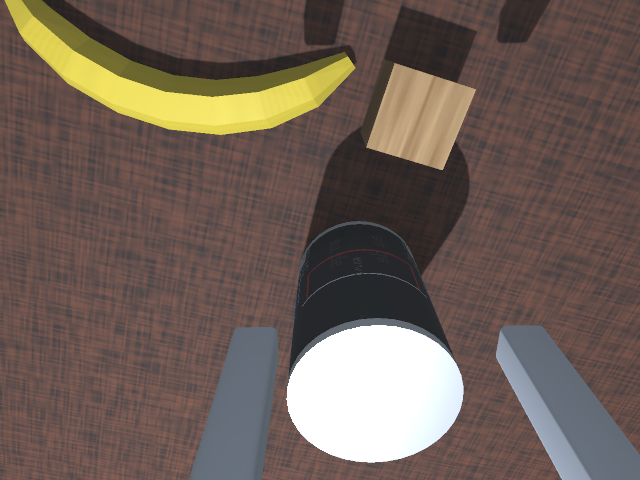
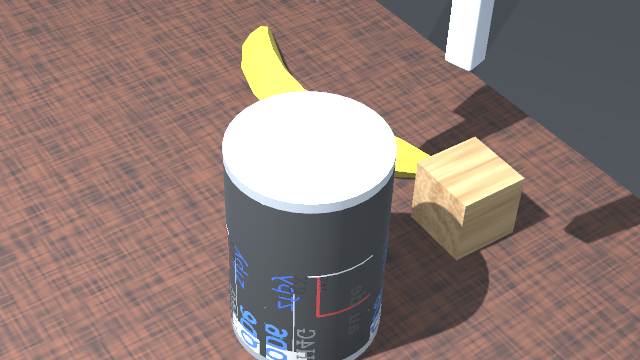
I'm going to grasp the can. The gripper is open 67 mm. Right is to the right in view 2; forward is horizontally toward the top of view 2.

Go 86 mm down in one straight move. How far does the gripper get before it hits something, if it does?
All the way
